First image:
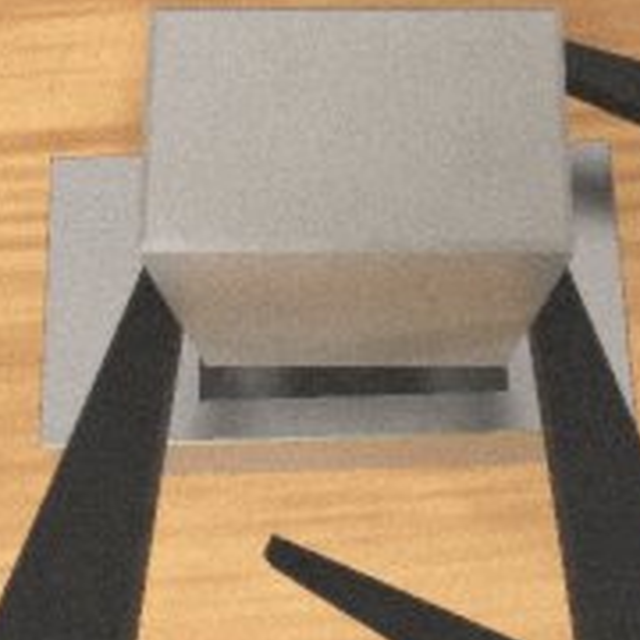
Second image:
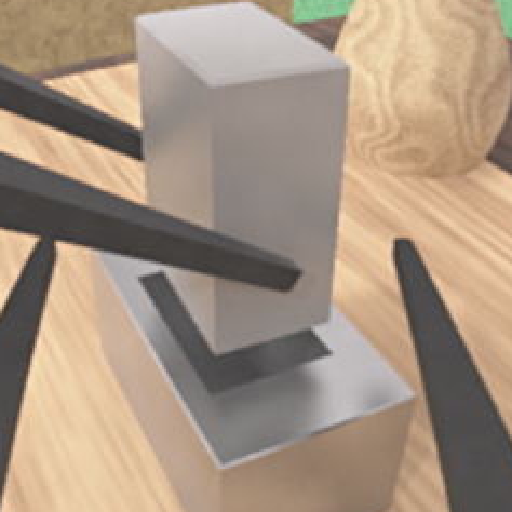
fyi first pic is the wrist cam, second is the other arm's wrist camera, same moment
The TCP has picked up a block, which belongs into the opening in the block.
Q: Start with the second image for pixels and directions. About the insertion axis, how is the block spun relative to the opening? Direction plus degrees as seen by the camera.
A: CW 2°

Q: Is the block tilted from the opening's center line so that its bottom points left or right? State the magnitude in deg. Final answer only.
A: 0°

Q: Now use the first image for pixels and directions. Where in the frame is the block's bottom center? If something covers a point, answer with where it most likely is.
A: (355, 278)

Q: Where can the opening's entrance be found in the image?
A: (351, 298)

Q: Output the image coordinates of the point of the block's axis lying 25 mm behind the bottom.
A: (355, 228)

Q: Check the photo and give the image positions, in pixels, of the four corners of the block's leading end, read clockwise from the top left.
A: (219, 199), (491, 199), (497, 361), (213, 361)

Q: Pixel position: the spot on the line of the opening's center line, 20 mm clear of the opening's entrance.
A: (350, 263)

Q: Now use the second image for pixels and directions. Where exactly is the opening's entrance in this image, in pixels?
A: (228, 313)

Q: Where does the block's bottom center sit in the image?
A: (233, 285)

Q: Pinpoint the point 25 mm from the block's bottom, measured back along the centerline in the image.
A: (233, 193)

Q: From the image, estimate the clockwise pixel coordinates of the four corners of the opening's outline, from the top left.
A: (136, 277), (243, 248), (333, 354), (210, 395)

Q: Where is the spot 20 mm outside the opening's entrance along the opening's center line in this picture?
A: (228, 244)

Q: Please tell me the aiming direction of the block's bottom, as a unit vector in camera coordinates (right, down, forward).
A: [0.01, 0.82, 0.57]

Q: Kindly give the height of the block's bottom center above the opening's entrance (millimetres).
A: 8.6

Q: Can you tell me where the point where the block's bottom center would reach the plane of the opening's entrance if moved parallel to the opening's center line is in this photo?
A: (233, 314)

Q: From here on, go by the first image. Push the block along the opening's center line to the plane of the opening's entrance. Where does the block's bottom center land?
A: (355, 292)
